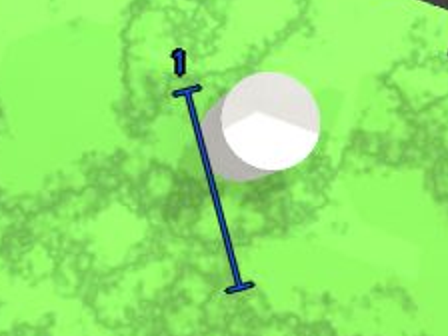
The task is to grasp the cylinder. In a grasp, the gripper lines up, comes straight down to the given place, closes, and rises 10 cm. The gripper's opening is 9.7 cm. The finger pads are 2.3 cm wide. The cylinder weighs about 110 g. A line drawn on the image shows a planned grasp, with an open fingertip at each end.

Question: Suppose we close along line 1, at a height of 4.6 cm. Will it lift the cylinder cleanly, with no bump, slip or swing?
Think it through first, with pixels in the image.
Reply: Open fingertips: [186, 90] and [239, 287]
Way in: clear.
The fingers overlap it by 2.6 cm from their tips.
They only catch its edge, so the first finger pushes it aside.
Answer: No.
